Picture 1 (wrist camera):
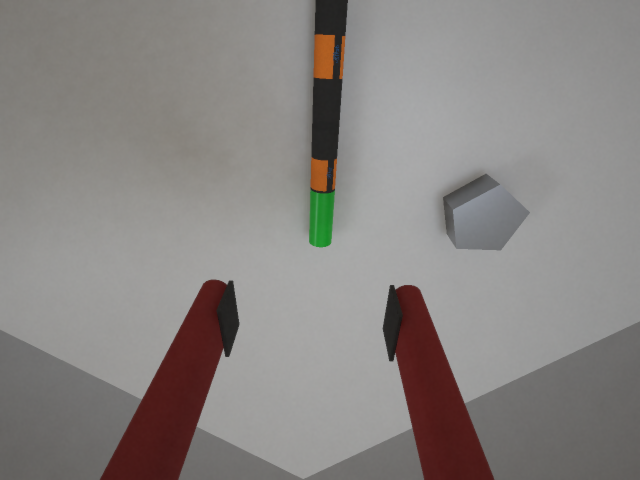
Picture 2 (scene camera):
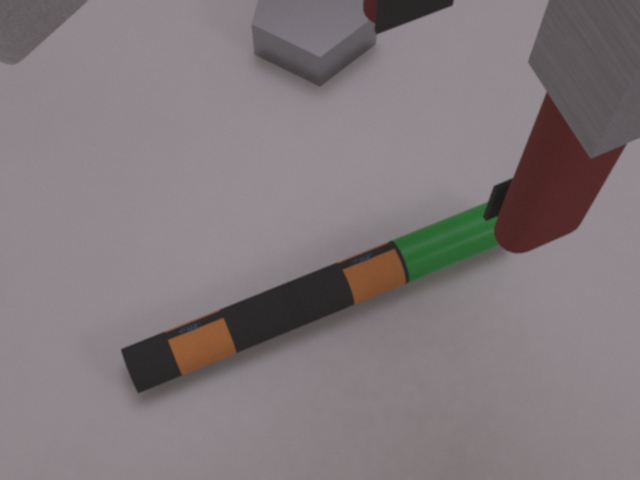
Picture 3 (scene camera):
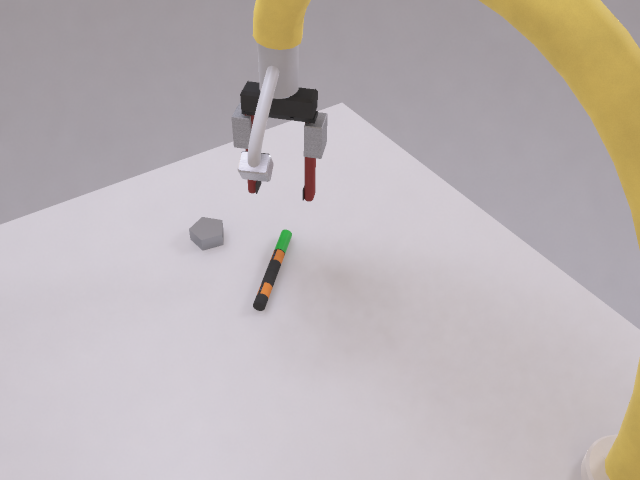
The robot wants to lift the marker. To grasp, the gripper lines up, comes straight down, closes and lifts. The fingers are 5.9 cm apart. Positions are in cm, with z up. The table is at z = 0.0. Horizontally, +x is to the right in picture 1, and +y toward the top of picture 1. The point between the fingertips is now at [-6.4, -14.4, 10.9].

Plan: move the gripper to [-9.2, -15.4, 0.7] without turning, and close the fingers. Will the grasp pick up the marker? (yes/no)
no
